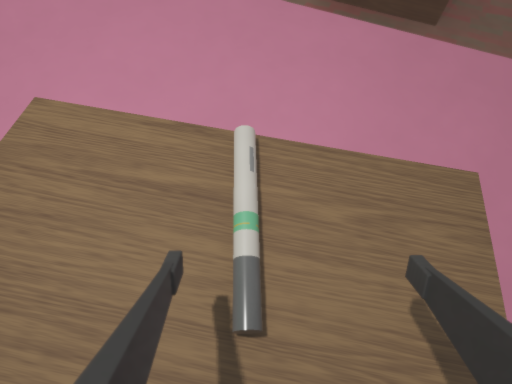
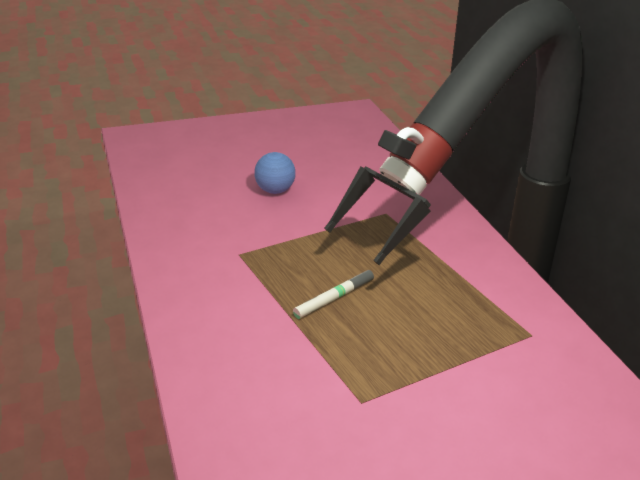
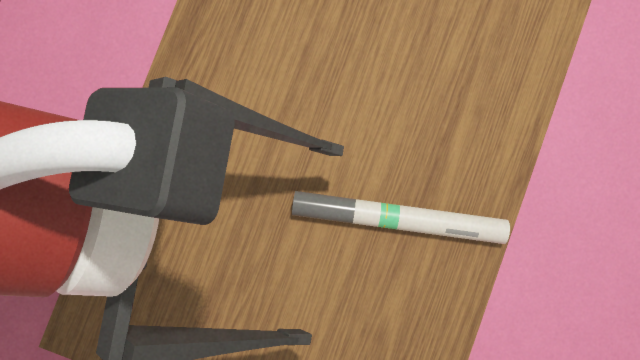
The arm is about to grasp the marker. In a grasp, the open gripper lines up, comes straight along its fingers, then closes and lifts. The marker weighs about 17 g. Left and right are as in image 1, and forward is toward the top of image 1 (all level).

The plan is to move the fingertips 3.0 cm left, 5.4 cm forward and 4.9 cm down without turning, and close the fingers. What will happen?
It's held firmly, and lifts cleanly.
